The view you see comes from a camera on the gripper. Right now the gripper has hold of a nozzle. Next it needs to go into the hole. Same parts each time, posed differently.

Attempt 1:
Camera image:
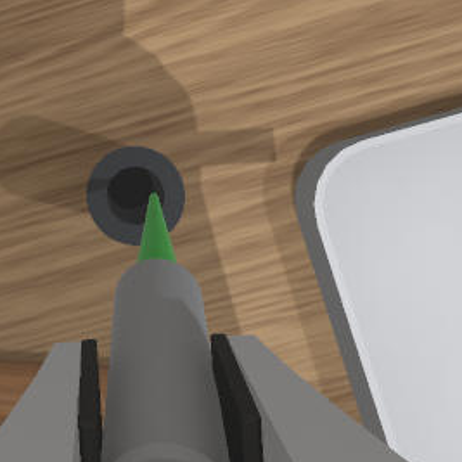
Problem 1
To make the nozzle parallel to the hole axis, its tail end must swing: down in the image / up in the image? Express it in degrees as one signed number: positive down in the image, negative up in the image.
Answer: -15
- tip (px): (153, 196)
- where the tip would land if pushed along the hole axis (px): (150, 192)
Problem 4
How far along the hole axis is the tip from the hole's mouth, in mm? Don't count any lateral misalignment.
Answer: Unclear from nearly end-on: about 7 to 29 mm. A side view would help.

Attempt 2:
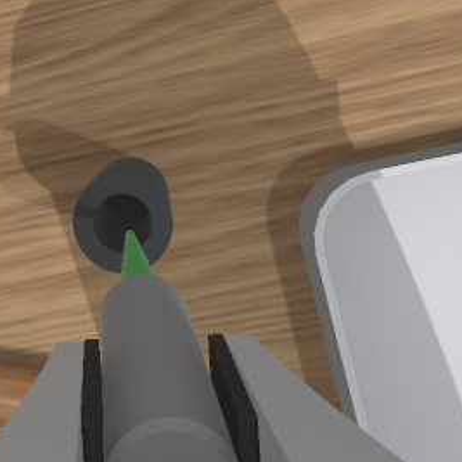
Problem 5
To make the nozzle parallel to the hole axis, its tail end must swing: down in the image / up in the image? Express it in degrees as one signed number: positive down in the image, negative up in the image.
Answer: -5
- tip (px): (129, 233)
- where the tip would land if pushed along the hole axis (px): (131, 225)
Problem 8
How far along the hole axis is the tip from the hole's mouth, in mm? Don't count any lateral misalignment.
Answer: Unclear from nearly end-on: about 3 to 24 mm. A side view would help.

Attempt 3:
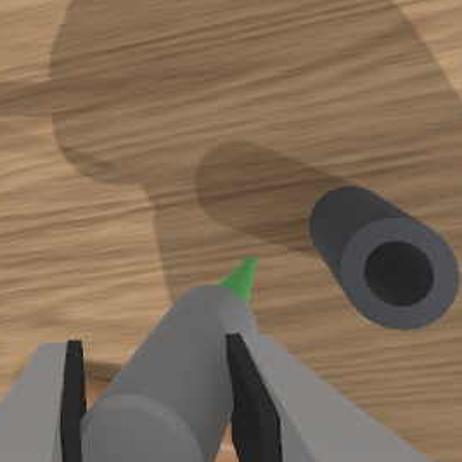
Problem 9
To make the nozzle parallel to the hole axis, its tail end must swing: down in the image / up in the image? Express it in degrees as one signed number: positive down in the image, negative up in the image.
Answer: -1
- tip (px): (252, 259)
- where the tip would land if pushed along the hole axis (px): (251, 253)
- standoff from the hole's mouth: 6.2 mm
